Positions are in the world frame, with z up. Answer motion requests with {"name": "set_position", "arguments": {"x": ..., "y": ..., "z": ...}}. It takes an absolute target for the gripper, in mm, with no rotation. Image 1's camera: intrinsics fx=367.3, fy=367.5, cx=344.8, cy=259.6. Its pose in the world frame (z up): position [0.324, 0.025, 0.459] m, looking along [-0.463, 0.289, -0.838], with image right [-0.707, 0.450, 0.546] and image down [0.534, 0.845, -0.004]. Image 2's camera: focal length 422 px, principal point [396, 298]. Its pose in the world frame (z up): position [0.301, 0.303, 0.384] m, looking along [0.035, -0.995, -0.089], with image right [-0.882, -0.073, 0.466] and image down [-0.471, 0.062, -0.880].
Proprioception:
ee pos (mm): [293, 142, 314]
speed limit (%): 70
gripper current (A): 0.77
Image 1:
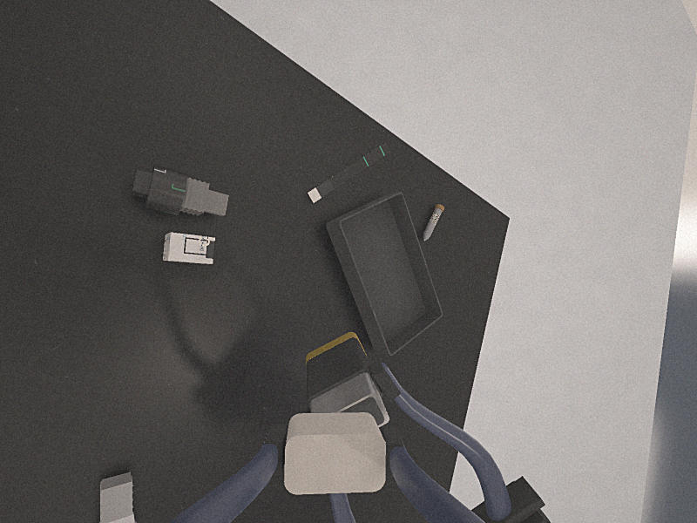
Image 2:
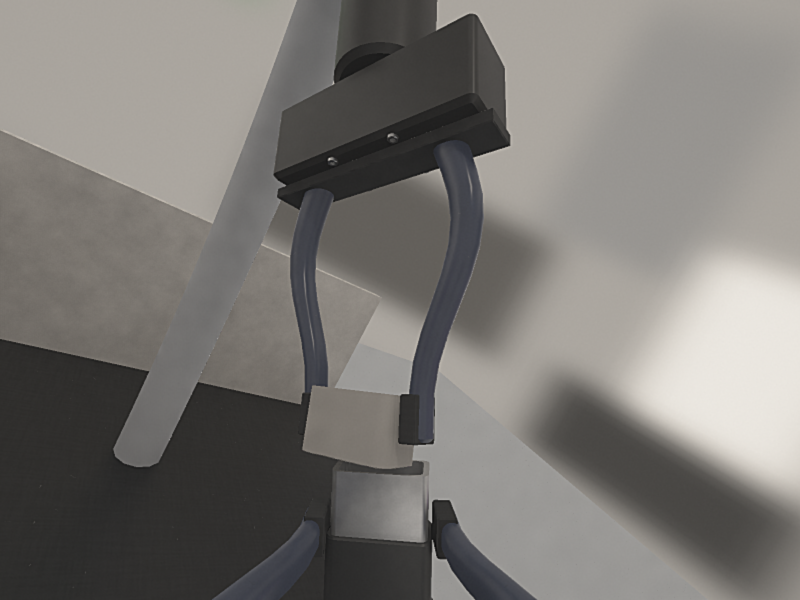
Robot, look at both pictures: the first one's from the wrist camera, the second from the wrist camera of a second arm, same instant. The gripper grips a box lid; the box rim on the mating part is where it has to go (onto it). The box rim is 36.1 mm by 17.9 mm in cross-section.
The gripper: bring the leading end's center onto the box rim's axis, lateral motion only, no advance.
{"name": "set_position", "arguments": {"x": 284, "y": 142, "z": 319}}
